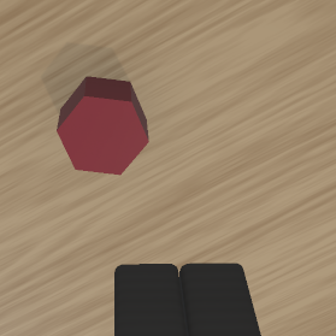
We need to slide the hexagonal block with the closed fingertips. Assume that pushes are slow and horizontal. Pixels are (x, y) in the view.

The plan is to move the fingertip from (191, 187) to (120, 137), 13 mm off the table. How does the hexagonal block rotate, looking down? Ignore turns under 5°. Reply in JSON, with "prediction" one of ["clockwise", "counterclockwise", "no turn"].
{"prediction": "no turn"}
